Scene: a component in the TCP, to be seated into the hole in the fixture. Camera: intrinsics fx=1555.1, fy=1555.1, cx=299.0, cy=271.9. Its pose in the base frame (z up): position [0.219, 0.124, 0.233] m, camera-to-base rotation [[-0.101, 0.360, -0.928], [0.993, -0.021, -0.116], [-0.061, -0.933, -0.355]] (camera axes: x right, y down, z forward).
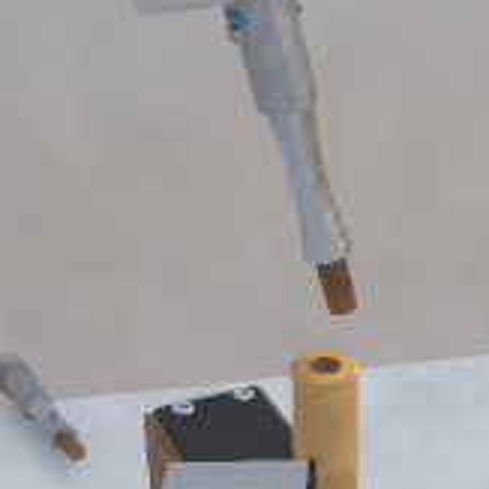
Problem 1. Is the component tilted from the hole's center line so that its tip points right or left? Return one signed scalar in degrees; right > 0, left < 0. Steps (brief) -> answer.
Tip at (342, 307)
50 mm back along its center line: (275, 57)
If it were straight, that would be at (341, 42)
The difference has a component of 65.9 px left
At about 6.04 px/mm, that's 65.9 / 6.04 = 10.9 mm
Its rear end leans asin(10.9 / 50) = 13° that way, so its tip points right
So: +13
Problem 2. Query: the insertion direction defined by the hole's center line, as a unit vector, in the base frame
[-0.10, -0.05, -0.99]
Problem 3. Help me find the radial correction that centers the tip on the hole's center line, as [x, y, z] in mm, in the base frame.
[-0.5, -3.5, 0.2]
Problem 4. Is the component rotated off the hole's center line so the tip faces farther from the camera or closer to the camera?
Farther
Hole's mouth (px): (324, 365)
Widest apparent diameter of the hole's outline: 34 px
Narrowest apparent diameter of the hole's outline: 17 px
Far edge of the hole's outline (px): (324, 356)
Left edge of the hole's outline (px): (307, 365)
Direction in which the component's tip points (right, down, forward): [0.24, 0.84, 0.50]
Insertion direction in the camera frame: [0.02, 0.89, 0.45]
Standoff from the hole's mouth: 12.5 mm
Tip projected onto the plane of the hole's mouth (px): (343, 367)
